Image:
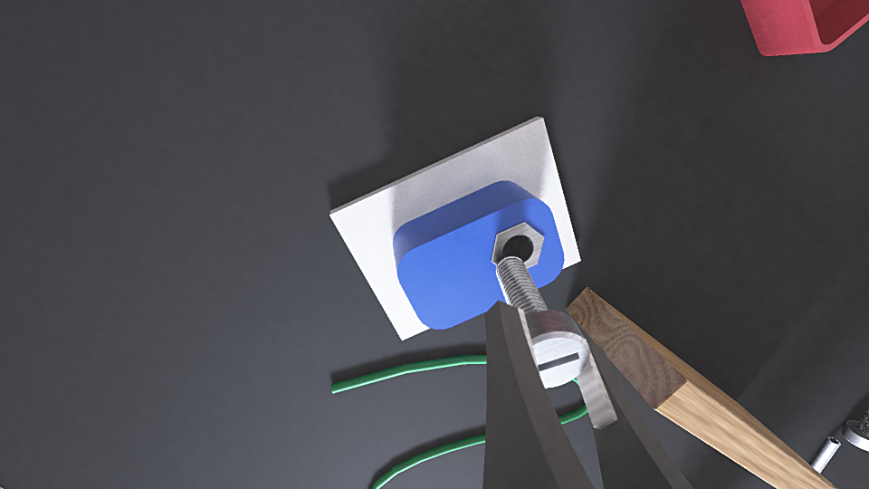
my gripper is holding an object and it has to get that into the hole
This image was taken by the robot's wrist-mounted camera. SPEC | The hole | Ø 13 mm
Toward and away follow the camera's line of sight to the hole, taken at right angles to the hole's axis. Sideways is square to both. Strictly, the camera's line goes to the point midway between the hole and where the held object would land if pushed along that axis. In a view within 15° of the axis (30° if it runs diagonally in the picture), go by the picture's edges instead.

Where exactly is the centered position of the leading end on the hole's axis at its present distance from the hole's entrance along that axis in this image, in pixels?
(520, 252)
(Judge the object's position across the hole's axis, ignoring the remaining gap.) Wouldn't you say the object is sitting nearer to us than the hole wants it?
No
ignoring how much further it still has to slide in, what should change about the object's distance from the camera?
make it closer
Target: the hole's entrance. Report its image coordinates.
(518, 250)
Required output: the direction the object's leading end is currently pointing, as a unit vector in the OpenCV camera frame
[-0.07, -0.51, 0.86]
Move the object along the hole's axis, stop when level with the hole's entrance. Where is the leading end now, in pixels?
(507, 265)
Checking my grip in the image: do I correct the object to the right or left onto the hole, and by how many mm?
Right, 7.1 mm
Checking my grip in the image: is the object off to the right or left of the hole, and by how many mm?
Left, 7.1 mm
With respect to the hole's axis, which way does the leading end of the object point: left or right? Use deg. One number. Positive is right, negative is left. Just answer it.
+8
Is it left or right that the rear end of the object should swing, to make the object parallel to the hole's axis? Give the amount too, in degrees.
right, 8°
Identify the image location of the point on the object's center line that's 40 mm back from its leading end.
(541, 340)
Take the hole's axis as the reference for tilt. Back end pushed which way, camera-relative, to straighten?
Toward the camera.
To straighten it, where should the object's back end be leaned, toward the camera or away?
It should be leaned toward the camera.
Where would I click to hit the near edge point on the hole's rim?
(509, 239)
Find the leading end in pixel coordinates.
(509, 268)
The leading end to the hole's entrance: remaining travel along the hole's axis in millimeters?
2.4 mm
